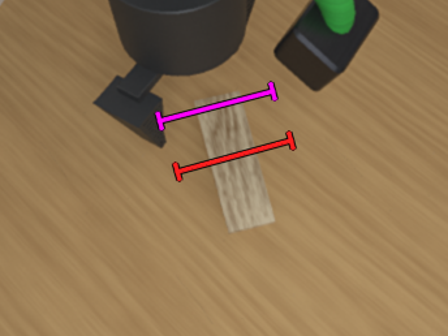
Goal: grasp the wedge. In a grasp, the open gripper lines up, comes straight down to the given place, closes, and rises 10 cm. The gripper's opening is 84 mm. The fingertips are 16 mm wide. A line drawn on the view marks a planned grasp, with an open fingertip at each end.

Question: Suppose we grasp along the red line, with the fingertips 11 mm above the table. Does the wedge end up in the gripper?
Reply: Yes.
